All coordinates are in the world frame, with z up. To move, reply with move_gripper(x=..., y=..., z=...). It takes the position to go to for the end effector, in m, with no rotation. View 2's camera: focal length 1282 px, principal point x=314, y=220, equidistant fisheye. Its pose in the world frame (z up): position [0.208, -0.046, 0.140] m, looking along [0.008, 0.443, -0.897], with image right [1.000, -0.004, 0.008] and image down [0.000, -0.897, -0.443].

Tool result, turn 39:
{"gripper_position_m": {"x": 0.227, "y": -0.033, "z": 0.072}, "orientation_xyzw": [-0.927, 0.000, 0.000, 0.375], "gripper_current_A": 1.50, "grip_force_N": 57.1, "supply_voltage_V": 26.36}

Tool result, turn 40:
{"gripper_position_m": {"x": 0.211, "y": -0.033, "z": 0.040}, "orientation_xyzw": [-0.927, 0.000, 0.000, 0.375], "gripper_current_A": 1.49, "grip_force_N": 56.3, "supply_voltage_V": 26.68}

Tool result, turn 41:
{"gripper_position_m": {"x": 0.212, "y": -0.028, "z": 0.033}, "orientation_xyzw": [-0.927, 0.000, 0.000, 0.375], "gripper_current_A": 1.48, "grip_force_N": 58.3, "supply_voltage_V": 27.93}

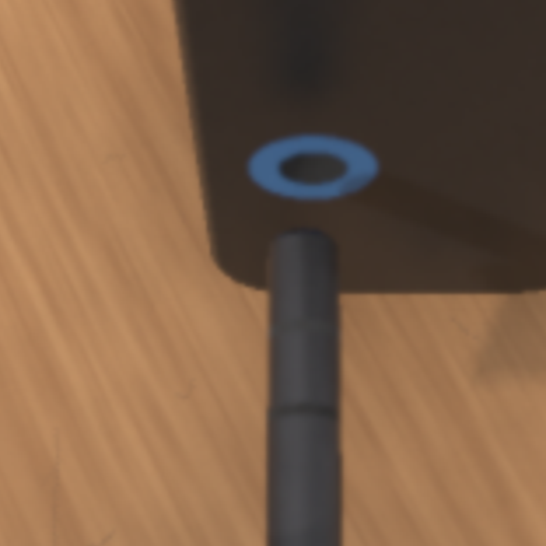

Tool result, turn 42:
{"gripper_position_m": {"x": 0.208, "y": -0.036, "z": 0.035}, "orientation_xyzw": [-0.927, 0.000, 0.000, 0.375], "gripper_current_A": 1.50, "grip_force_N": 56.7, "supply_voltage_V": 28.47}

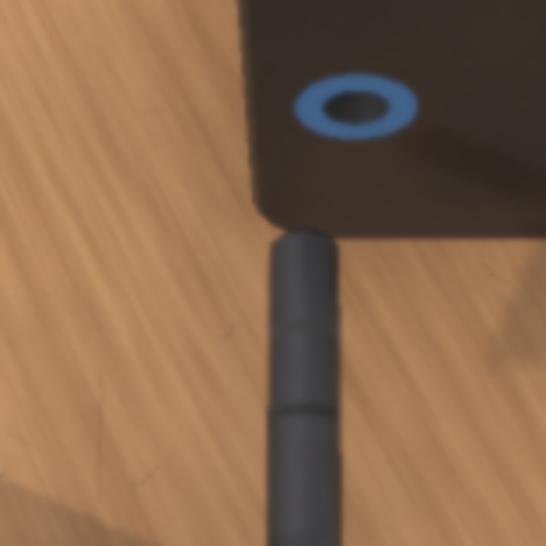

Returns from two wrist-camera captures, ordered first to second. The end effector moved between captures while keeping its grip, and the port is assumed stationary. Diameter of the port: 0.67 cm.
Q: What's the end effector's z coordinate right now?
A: 0.035 m

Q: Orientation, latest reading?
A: [-0.927, 0.000, 0.000, 0.375]
